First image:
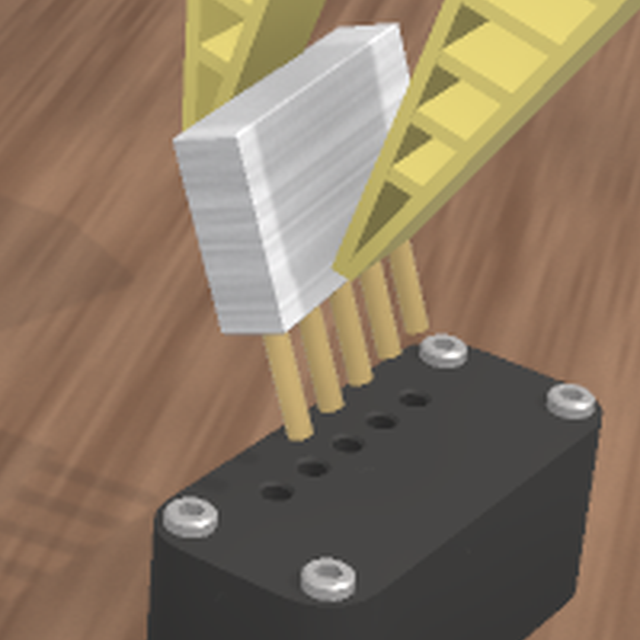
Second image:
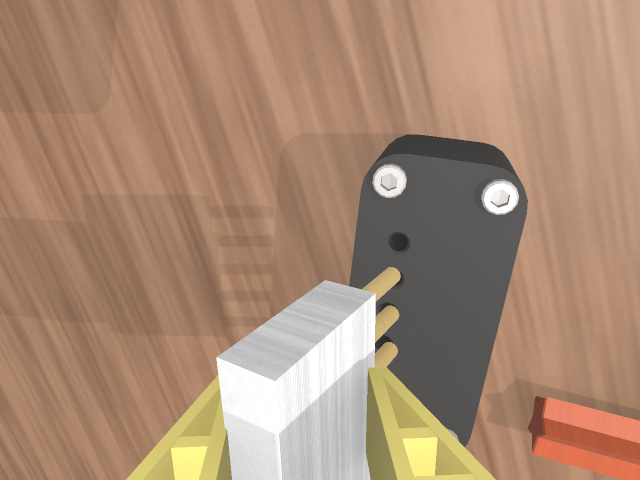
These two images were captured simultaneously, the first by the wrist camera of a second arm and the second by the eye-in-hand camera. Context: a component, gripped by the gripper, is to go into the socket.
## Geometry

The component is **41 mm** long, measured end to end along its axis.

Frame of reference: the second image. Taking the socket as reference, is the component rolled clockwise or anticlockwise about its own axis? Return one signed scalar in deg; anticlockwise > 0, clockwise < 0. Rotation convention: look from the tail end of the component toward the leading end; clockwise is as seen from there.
6
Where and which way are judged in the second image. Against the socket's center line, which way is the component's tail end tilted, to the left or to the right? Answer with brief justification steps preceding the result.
Leading end at [390, 349]
30 mm back along its center line: [302, 448]
If it were straight, that would be at [365, 462]
The difference has a component of 65.2 px to the left
At about 7.01 px/mm, that's 65.2 / 7.01 = 9.3 mm
Its tail end leans asin(9.3 / 30) = 18° that way, so its leading end points to the right
So: left
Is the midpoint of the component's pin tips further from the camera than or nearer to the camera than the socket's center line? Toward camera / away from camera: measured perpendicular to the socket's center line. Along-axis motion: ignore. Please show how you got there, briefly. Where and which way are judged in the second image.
The second image: leading end at [390, 349], socket at [387, 312]
The first image: leading end at [361, 380], socket at [347, 442]
Let g be the gap along the axis, d the offset away from the second image's camera, and s the offset to the right in the second image
s ≈ 2.4 mm
In the second image it looks 6.7 mm out along the axis: 0.47 g + 0.88 d - 0.02 s = 6.7
In the first image it looks 8.1 mm out along the axis: 0.86 g - 0.41 d - 0.29 s = 8.1
Solving: g = 11.1 mm, d = 1.8 mm
So: further
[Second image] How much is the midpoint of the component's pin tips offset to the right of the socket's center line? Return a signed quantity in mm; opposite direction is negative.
2.4
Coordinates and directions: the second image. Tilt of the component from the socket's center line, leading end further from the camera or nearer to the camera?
nearer
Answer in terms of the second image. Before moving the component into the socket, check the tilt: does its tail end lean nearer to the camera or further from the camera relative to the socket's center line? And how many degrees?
further, 5°
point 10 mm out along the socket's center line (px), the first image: [353, 376]
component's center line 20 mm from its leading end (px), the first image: [326, 235]
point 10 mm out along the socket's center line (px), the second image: [381, 335]
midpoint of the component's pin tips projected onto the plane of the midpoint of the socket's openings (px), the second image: [396, 322]
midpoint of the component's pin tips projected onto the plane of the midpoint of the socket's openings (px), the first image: [353, 454]
